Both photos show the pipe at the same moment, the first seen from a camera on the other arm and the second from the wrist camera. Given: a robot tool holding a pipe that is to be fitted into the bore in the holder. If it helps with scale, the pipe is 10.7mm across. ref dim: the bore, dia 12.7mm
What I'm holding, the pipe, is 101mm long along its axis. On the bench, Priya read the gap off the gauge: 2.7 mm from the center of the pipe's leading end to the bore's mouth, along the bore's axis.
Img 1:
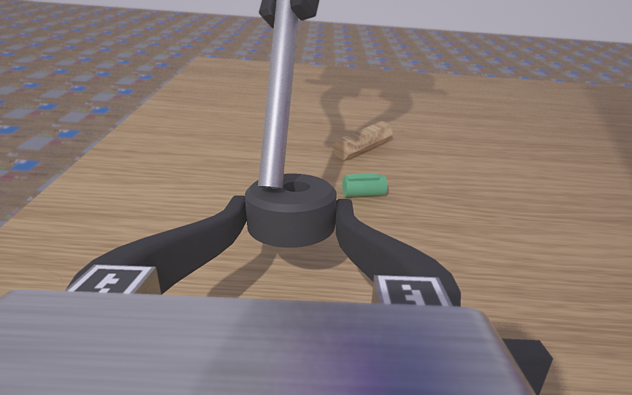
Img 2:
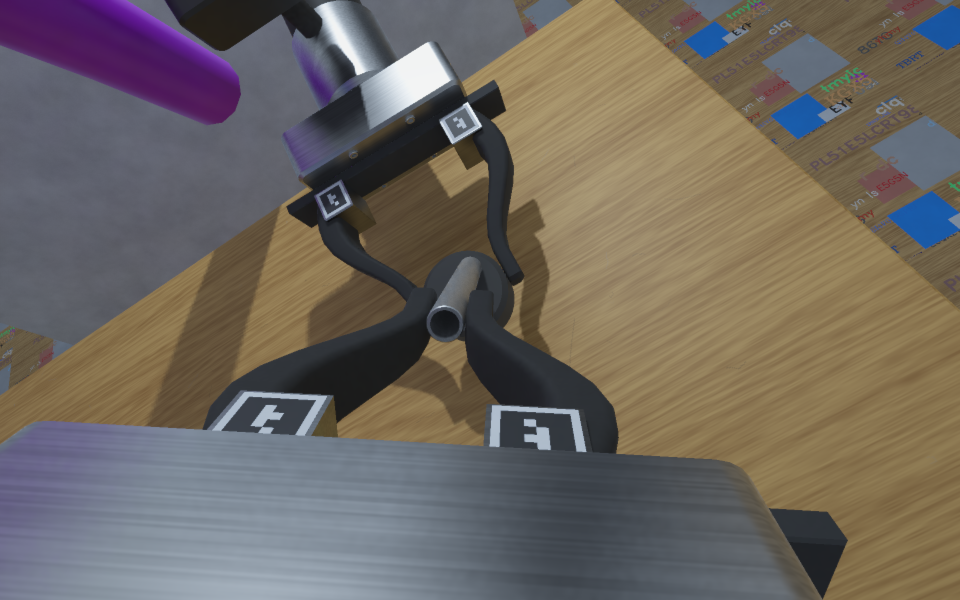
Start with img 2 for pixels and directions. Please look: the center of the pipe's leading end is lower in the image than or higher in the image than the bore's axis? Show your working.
Tip at (470, 268), bore at (459, 296)
Gap along the axis ≈ 2.7 mm
Pushed straight in, it lands at (471, 269)
Its miss has a component of 25.6 px toward the top of the picture
Scale that way ≈ 2.05 px/mm
Offset = 25.6 / 2.05 = 12.5 mm
Answer: Higher
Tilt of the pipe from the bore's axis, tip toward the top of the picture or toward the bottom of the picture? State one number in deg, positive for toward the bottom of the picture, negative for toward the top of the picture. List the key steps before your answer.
Tip at (470, 268)
50 mm back along its center line: (460, 288)
If it were straight, that would be at (436, 229)
The difference has a component of 56.1 px toward the bottom of the picture
At about 2.54 px/mm, that's 56.1 / 2.54 = 22.1 mm
Its tail end leans asin(22.1 / 50) = 26° that way, so its tip points toward the top of the picture
Answer: -26
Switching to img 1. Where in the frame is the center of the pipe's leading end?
(270, 187)
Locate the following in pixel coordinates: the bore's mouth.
(296, 186)
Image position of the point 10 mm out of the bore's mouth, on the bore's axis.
(296, 166)
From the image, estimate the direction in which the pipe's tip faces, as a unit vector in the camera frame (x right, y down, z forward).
[-0.09, 0.99, -0.07]
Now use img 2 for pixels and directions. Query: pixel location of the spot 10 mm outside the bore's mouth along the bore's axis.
(453, 290)
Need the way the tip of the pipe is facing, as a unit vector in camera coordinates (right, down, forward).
[0.05, -0.22, 0.97]
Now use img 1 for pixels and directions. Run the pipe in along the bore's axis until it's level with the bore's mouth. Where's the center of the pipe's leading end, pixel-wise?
(270, 193)
